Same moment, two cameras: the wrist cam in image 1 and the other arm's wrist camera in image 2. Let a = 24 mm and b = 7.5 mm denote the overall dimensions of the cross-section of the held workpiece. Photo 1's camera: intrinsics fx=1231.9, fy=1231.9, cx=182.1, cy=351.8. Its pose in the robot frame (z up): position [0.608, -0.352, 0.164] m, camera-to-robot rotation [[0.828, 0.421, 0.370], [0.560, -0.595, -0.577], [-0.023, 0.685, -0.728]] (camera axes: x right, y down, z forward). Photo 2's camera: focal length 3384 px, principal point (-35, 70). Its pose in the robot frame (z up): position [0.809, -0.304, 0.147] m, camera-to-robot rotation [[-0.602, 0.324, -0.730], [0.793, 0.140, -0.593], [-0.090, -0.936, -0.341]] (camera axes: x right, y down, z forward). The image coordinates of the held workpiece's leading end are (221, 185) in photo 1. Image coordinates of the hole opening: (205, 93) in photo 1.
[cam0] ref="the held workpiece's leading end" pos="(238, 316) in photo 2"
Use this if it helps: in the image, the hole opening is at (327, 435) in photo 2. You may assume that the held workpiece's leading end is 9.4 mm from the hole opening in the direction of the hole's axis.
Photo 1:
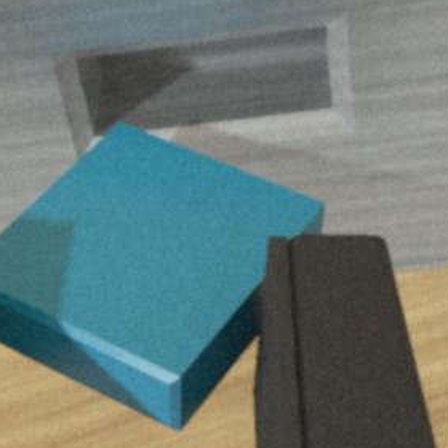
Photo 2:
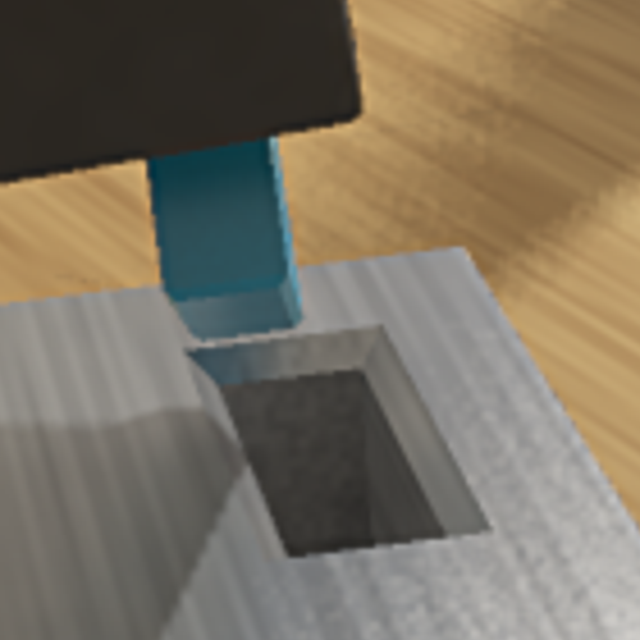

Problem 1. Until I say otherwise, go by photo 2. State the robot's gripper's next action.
Swing the held workpiece's tail end 5 degrees to the right and 31 degrees toward the viewer, pivoting on its leading end. Twist it 10 degrees anticlockwise, as seen from its tail end. Move the held workpiece 5.1 mm to the right and 1.8 mm away from the viewer. Then slide it straight in.
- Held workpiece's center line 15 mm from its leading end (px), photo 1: (140, 272)
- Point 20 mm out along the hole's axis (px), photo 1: (203, 207)
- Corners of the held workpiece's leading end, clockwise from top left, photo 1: (129, 125), (321, 202), (317, 247), (131, 171)
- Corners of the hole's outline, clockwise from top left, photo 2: (215, 358), (360, 340), (452, 520), (291, 541)
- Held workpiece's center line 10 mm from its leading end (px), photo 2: (216, 158)
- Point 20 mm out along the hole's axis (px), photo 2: (310, 141)
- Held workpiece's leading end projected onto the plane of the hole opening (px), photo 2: (247, 452)
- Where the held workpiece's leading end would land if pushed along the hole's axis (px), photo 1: (221, 134)
